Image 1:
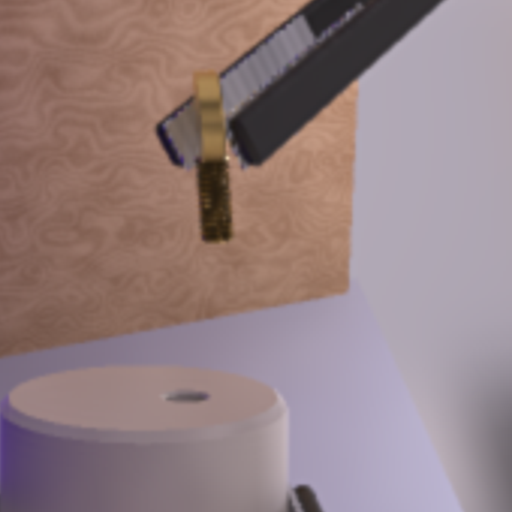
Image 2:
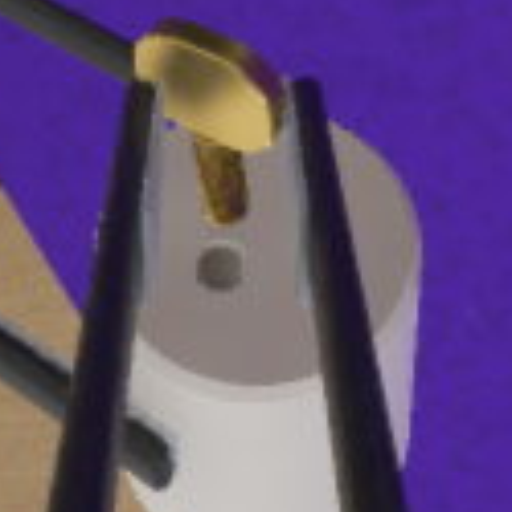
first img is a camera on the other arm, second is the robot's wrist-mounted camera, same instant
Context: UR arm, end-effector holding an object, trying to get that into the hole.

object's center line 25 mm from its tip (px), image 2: (206, 61)
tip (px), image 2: (226, 209)
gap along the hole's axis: 25 mm
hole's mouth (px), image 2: (220, 265)
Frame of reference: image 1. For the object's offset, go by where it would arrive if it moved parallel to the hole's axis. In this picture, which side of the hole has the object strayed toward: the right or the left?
It has strayed toward the right.
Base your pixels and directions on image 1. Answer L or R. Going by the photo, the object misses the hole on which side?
R
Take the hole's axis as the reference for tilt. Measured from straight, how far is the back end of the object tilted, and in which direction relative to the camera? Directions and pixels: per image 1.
8°, toward the camera
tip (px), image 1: (217, 239)
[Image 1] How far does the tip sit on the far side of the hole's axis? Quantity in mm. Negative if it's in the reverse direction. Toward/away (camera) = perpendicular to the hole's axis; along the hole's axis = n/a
6
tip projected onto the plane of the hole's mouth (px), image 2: (232, 318)
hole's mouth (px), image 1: (185, 396)
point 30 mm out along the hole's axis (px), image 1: (184, 211)
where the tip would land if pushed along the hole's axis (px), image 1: (217, 387)
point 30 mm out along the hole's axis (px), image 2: (212, 131)
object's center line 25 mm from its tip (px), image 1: (207, 92)
